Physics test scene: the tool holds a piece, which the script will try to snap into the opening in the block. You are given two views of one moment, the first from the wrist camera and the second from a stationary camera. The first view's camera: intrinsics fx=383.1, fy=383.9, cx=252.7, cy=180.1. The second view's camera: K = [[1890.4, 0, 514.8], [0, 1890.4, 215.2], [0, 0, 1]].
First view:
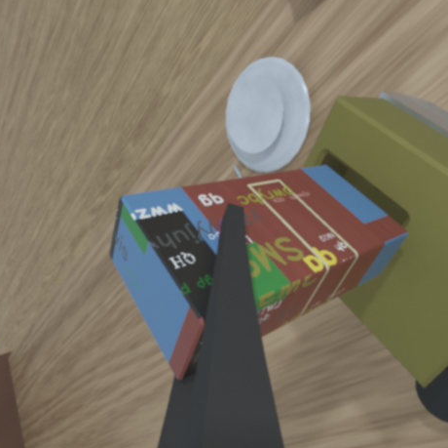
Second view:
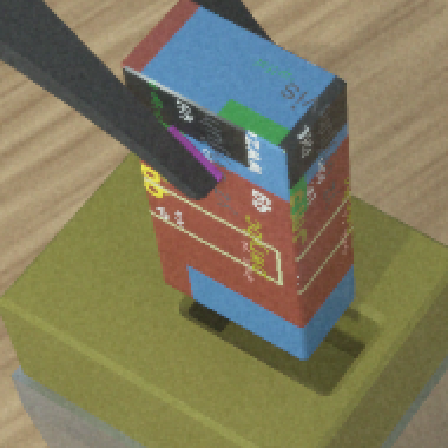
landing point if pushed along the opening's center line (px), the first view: x=360, y=214
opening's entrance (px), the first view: x=348, y=204

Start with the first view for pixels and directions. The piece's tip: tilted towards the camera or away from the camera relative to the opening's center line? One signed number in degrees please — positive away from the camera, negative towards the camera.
-1
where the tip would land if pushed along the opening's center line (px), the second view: x=261, y=302
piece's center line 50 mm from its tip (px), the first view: x=256, y=247
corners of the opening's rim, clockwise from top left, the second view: x=239, y=242, x=381, y=320, x=328, y=391, x=184, y=308
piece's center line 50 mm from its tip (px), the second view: x=245, y=172
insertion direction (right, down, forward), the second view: [-0.03, 0.55, 0.84]
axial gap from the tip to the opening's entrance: 6.5 mm
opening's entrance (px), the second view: x=282, y=314
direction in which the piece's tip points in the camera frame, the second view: [-0.05, 0.55, 0.83]

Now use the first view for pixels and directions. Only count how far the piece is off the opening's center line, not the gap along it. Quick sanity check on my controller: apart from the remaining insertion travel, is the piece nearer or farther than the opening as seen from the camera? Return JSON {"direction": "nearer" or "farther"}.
{"direction": "nearer"}

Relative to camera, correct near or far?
Far
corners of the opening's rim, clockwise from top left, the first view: x=324, y=151, x=406, y=217, x=375, y=260, x=302, y=194
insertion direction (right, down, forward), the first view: [0.73, -0.12, 0.67]
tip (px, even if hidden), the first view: x=351, y=217

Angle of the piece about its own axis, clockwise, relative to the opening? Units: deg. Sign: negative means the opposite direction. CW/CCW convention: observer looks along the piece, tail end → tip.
-1
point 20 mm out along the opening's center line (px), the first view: x=318, y=212
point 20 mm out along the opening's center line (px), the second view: x=276, y=272
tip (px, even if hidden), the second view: x=259, y=289

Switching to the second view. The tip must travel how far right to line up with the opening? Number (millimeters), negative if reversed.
4.6

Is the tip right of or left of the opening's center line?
left
